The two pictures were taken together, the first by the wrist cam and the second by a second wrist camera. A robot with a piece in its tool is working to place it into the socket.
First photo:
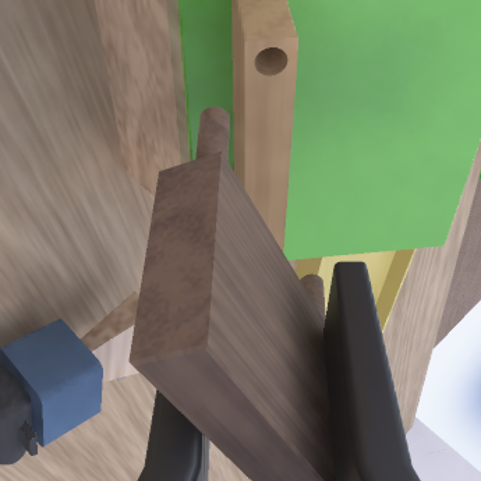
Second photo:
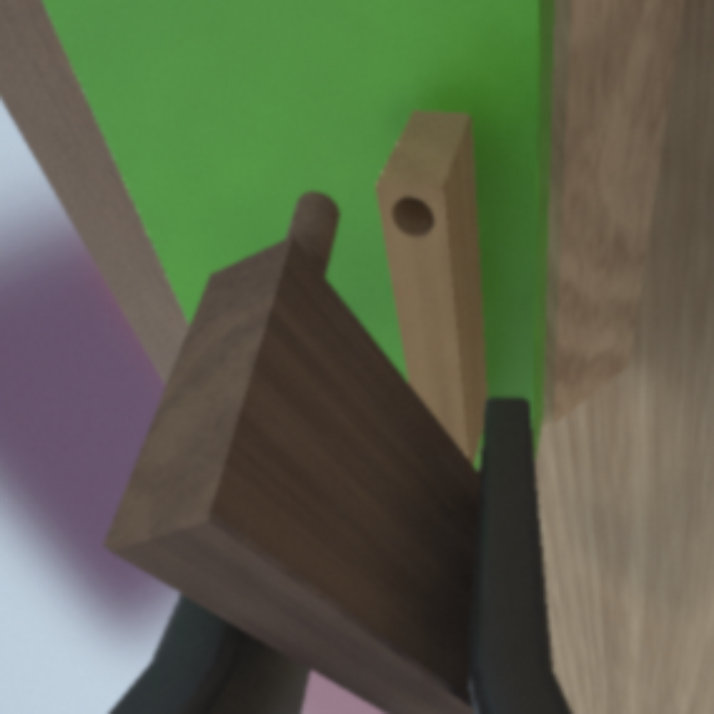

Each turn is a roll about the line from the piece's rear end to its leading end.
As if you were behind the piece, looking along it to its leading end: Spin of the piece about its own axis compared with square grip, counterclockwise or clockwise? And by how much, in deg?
24° counterclockwise
